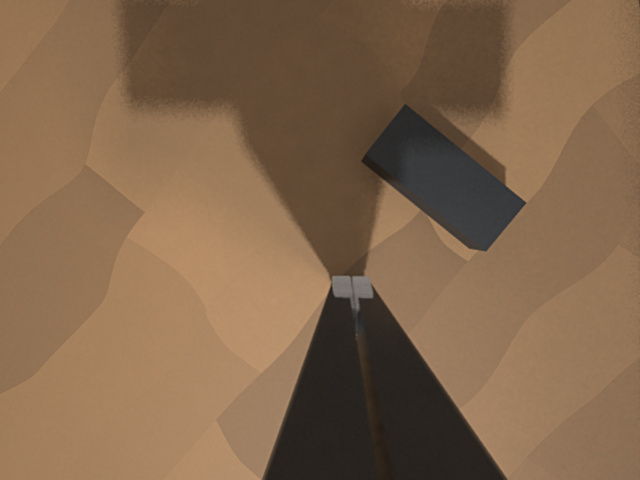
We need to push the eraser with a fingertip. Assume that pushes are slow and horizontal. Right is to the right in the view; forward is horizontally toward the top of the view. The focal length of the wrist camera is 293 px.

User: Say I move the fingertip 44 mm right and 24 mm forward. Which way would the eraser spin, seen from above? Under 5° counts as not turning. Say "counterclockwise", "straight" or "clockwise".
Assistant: counterclockwise
